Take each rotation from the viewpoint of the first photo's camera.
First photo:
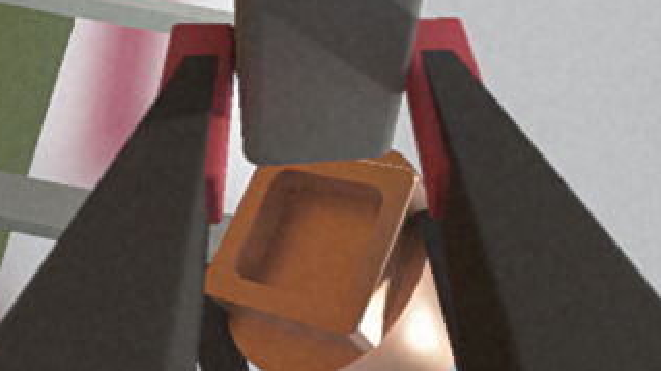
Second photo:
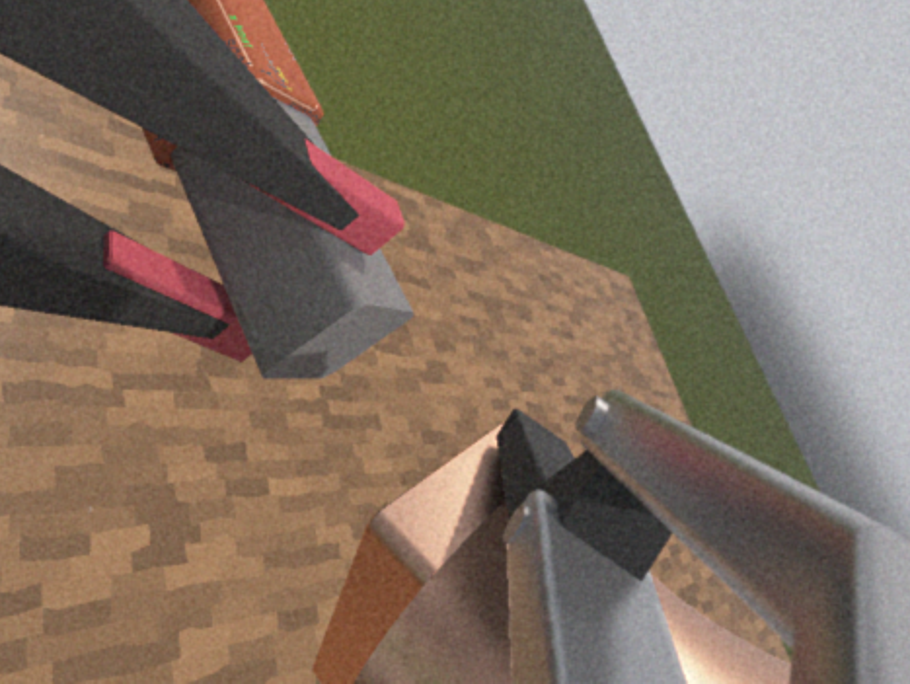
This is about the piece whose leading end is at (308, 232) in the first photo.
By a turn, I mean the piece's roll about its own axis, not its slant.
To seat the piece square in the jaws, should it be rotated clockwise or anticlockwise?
Anticlockwise
